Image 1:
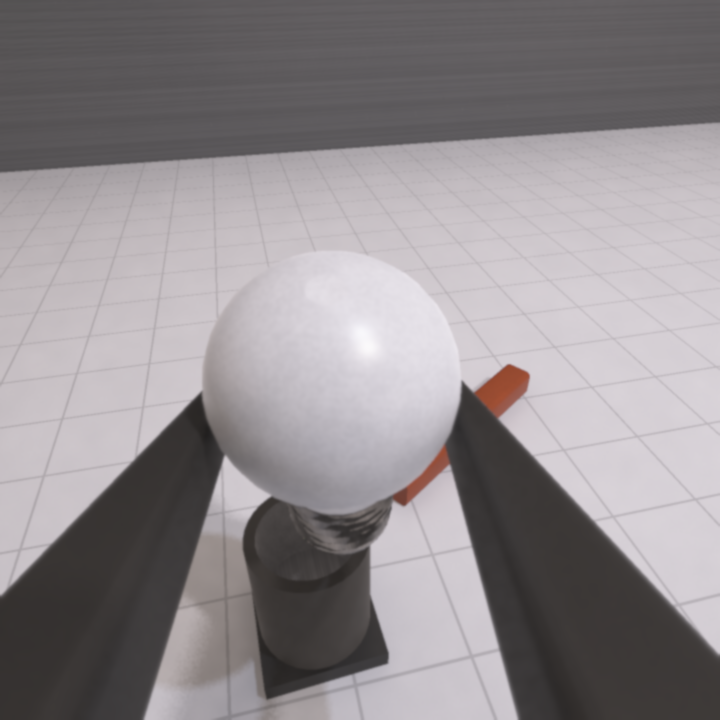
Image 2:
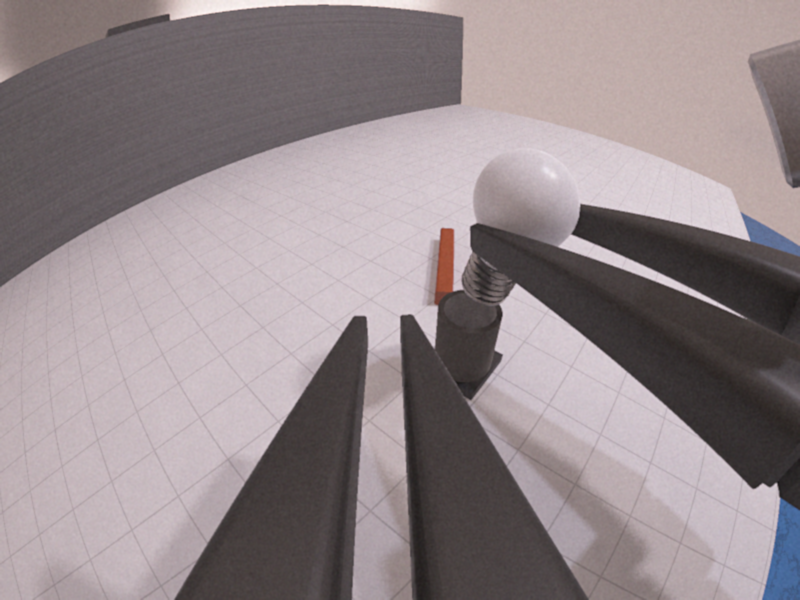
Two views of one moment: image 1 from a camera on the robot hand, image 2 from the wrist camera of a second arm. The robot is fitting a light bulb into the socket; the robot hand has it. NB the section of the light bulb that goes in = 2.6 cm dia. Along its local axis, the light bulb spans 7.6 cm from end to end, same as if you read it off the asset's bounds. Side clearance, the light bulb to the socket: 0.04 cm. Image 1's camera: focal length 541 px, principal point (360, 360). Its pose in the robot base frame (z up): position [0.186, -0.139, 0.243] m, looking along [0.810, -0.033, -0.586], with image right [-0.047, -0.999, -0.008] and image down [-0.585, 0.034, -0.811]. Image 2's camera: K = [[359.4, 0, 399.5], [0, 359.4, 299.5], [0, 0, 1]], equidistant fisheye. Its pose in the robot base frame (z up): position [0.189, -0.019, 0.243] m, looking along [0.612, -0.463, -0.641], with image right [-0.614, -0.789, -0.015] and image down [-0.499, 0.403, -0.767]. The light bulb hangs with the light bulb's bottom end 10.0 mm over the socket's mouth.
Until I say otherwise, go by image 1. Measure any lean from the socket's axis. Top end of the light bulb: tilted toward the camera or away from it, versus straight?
Toward
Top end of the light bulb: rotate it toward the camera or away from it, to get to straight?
Away
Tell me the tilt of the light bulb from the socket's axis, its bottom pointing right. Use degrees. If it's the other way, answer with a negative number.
1
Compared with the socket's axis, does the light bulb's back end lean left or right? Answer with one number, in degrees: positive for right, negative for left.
-1
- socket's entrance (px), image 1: (306, 533)
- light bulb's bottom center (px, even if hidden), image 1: (341, 505)
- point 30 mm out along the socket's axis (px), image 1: (298, 451)
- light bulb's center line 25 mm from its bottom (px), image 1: (338, 458)
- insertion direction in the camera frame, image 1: [0.01, 0.81, 0.59]
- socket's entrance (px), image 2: (470, 309)
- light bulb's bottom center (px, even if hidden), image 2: (484, 286)
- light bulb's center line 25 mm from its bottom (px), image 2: (502, 251)
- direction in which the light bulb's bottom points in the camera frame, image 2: [-0.15, 0.60, 0.79]
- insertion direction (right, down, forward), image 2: [0.02, 0.77, 0.64]
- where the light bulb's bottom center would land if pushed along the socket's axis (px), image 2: (481, 301)
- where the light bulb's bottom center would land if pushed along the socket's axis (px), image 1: (342, 530)
